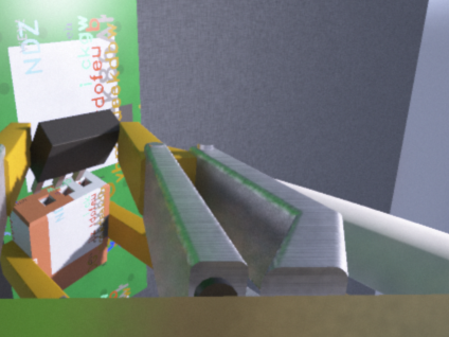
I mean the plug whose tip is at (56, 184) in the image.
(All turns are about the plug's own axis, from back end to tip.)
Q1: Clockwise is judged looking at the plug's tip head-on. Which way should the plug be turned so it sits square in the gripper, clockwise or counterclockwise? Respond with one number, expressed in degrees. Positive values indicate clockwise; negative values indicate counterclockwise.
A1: -29
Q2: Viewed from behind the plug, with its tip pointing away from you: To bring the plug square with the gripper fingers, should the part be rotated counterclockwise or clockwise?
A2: clockwise
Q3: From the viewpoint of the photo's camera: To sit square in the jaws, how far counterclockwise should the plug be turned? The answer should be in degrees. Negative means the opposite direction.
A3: -29
